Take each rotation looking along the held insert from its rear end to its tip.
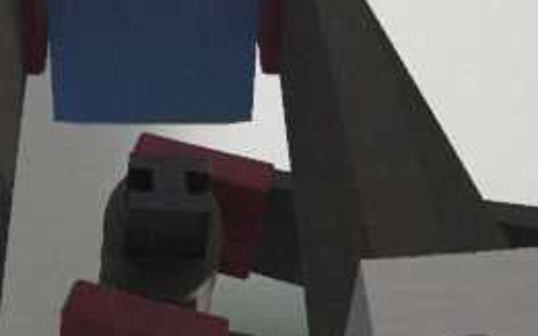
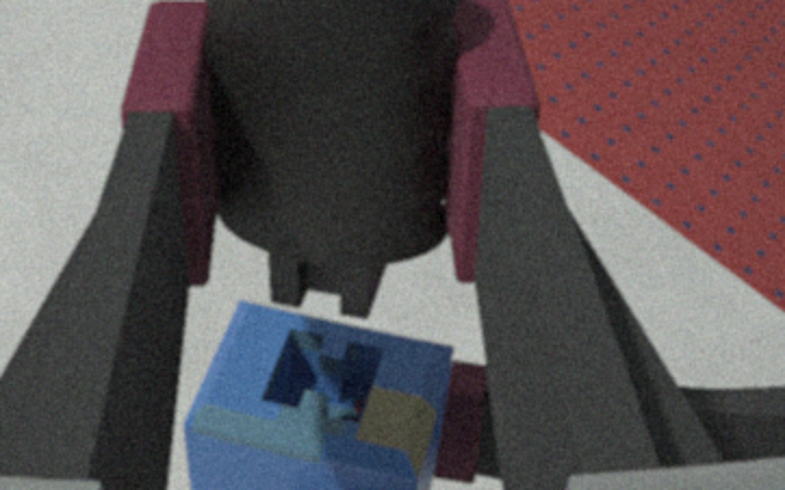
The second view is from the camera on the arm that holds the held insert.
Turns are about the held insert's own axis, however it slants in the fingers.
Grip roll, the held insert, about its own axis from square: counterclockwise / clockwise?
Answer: Clockwise
